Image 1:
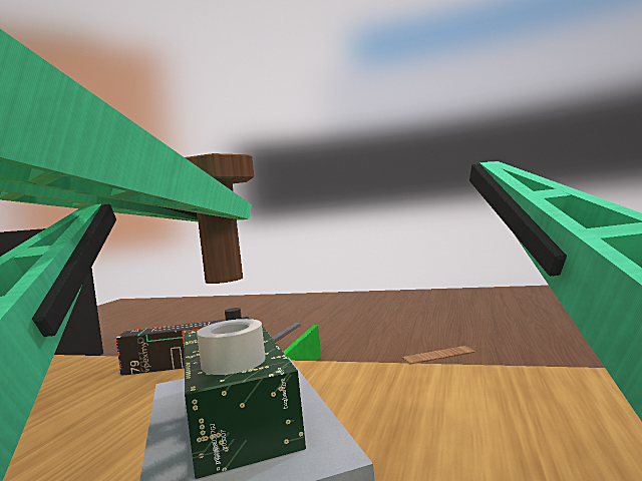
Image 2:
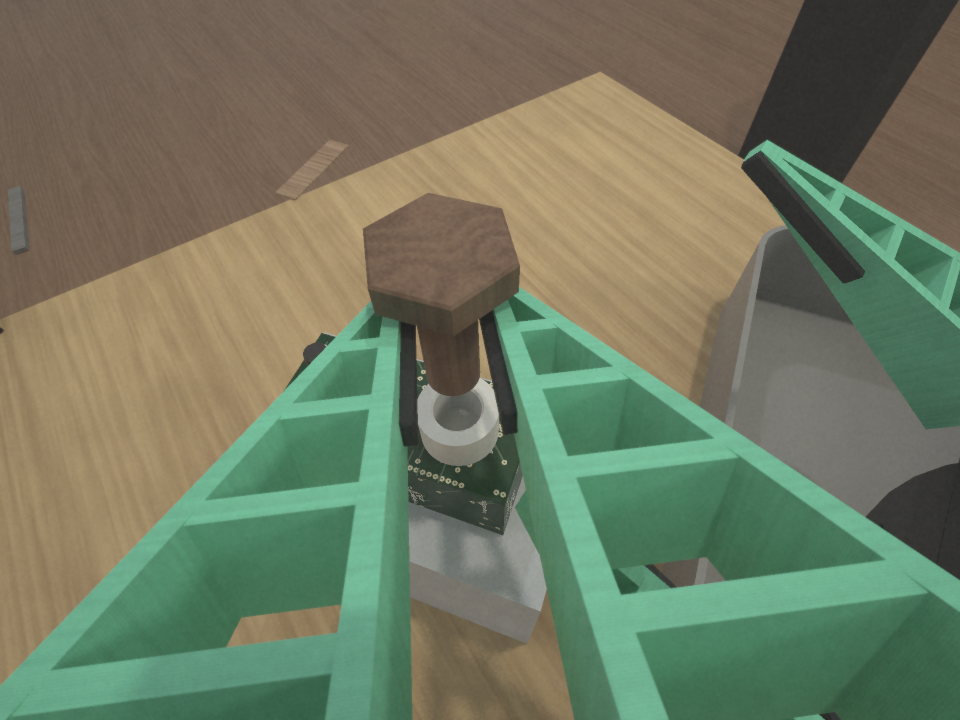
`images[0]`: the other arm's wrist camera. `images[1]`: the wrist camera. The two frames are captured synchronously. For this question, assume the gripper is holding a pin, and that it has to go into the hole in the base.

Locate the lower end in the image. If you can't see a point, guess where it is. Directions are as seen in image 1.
[224, 280]
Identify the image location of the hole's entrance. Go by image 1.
[229, 327]
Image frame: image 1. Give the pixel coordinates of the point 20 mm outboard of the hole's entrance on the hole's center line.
[222, 265]
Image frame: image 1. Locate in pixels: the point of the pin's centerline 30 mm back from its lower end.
[213, 185]
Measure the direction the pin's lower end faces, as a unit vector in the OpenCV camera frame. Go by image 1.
[0.10, 0.99, 0.07]
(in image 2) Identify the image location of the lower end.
[453, 373]
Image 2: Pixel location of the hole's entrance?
[457, 407]
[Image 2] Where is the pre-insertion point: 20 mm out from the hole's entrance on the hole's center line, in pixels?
[452, 361]
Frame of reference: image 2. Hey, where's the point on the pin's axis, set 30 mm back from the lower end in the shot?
[442, 278]
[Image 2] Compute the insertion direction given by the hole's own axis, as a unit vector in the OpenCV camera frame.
[0.03, 0.57, 0.82]
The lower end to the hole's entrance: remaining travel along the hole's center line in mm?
15.4 mm
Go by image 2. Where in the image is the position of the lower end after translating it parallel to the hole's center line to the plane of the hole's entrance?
[457, 407]
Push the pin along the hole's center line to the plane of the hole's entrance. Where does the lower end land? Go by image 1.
[229, 327]
